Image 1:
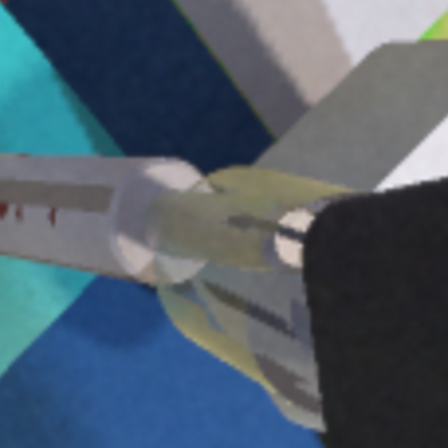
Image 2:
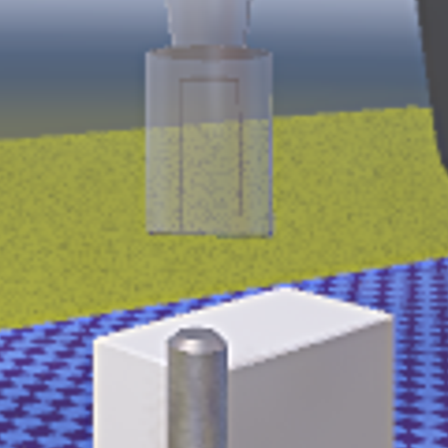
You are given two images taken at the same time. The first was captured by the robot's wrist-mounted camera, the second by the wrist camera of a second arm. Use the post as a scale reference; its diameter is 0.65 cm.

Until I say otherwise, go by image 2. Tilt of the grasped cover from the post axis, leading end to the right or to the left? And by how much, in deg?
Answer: right, 1 deg
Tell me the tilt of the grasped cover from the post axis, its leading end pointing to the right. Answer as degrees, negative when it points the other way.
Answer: 1
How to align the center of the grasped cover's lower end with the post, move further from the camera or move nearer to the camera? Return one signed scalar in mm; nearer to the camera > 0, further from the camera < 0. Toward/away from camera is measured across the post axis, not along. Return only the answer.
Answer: 10.2
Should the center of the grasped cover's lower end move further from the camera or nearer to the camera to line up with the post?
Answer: nearer
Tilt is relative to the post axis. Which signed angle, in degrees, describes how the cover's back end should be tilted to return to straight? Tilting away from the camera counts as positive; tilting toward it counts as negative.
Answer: -12°
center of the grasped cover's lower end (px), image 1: (242, 260)
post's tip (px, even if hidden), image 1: (298, 238)
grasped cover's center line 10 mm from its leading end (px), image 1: (290, 280)
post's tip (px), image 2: (197, 333)
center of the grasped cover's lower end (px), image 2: (209, 235)
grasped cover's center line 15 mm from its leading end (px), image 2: (209, 101)
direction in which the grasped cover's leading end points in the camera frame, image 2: [-0.02, 0.97, -0.22]
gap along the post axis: 8.0 mm
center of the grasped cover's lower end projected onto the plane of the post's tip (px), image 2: (209, 306)
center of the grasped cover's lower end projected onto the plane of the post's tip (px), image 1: (191, 253)
